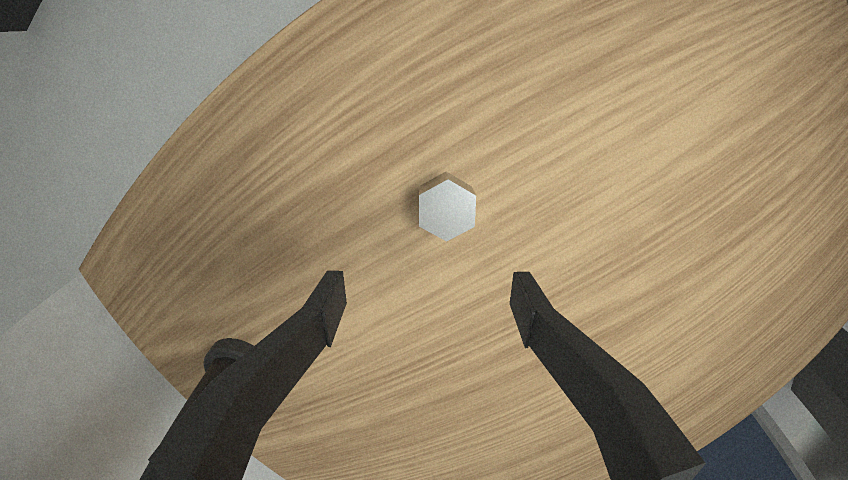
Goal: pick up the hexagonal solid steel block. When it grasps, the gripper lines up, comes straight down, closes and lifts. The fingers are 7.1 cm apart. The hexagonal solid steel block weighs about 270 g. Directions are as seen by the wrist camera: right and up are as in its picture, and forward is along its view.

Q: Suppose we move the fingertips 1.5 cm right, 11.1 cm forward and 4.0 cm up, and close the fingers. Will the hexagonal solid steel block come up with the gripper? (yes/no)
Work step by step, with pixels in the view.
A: Open fingertips: (398, 213) and (494, 213)
Their height above the table: 1.1 cm
Way in: clear.
The fingers overlap it by 1.6 cm from their tips.
Width at the pads: 3.8 cm
Once gripped, the pads press on it head-on.
Weight: about 270 g
Center of mass: (446, 205), 0.7 cm horizontally from the middle of where it's gripped
The pads can hold that.
Answer: yes

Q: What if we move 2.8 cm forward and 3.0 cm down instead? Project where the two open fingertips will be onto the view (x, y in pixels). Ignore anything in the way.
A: (358, 336) and (496, 337)

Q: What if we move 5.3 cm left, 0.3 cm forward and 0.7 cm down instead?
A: (241, 297) and (388, 303)
